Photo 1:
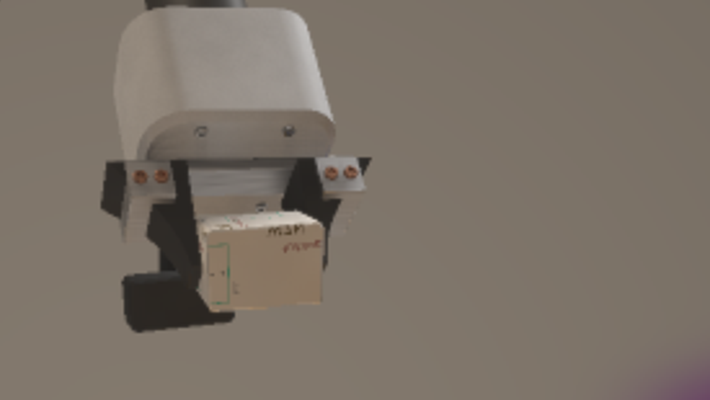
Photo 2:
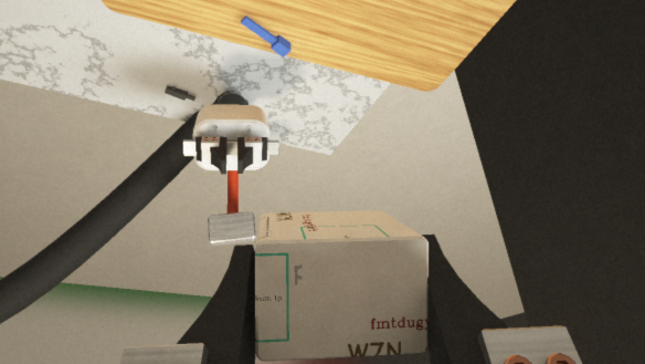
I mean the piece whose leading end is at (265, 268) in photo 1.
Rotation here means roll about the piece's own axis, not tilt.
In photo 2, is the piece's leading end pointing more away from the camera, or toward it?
away

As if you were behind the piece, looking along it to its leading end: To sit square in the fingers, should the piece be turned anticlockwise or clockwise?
anticlockwise

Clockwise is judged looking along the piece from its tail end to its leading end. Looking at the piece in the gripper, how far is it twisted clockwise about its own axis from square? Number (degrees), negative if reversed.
3

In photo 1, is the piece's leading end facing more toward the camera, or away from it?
toward

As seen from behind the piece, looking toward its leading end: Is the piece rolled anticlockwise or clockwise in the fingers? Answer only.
clockwise
